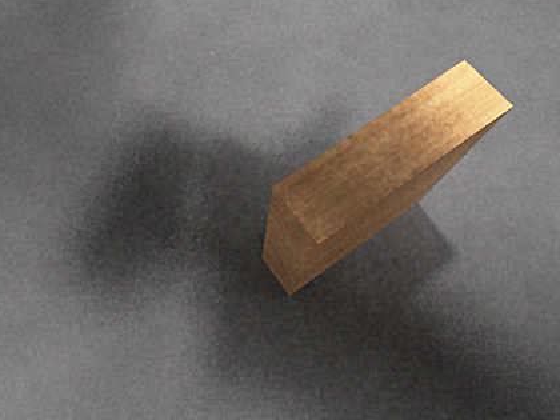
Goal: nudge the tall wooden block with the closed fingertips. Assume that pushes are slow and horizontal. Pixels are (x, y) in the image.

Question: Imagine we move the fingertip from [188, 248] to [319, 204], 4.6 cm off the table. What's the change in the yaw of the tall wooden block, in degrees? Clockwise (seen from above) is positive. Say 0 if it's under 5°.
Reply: 0
